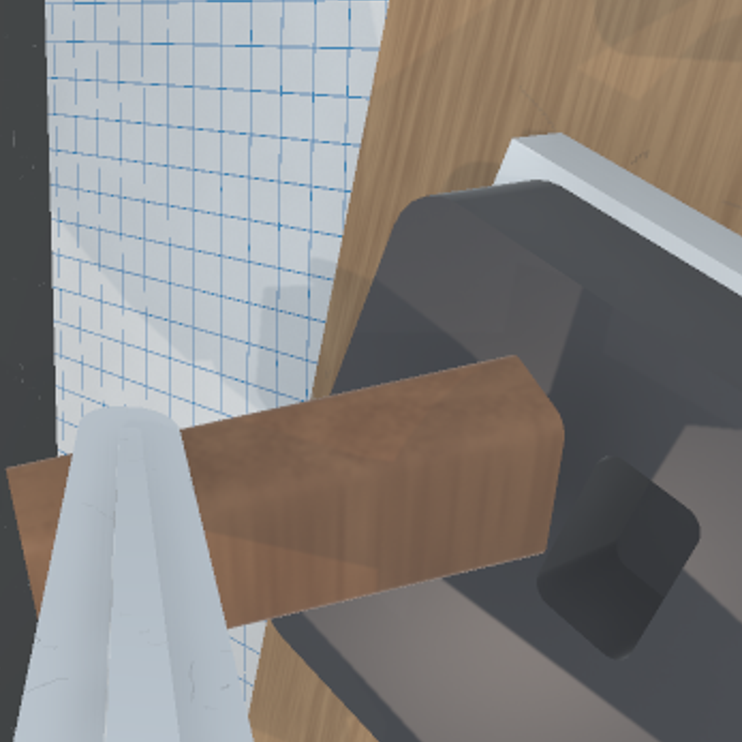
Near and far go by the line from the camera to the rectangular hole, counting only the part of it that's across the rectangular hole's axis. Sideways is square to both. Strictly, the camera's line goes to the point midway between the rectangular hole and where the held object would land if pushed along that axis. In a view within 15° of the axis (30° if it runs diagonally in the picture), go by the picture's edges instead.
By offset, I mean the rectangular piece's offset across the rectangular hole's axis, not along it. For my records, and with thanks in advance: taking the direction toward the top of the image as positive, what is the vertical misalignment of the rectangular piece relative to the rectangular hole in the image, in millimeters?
+19.6 mm
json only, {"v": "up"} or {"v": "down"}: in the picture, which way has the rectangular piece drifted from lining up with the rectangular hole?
{"v": "up"}
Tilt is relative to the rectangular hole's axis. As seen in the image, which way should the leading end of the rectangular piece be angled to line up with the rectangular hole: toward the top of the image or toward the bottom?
top
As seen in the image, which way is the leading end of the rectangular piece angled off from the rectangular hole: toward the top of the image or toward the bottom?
bottom
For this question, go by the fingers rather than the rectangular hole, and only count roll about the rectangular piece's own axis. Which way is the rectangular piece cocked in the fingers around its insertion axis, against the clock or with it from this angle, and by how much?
With the clock, 15°
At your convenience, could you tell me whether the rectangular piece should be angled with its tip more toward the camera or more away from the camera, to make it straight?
Away
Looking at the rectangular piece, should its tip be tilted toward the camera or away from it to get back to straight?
away
